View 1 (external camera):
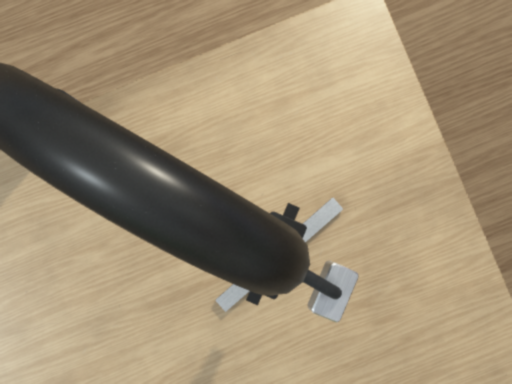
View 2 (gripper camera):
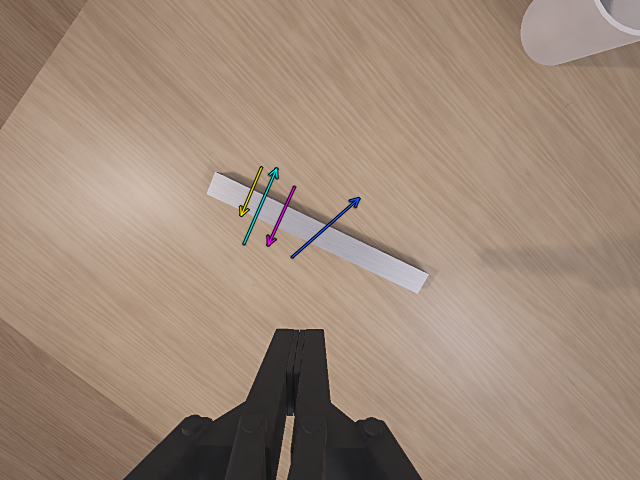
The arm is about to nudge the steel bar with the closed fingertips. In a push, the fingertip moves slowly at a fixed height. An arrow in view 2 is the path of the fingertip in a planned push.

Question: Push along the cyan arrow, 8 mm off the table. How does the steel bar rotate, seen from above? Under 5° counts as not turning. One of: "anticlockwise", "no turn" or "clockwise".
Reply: clockwise
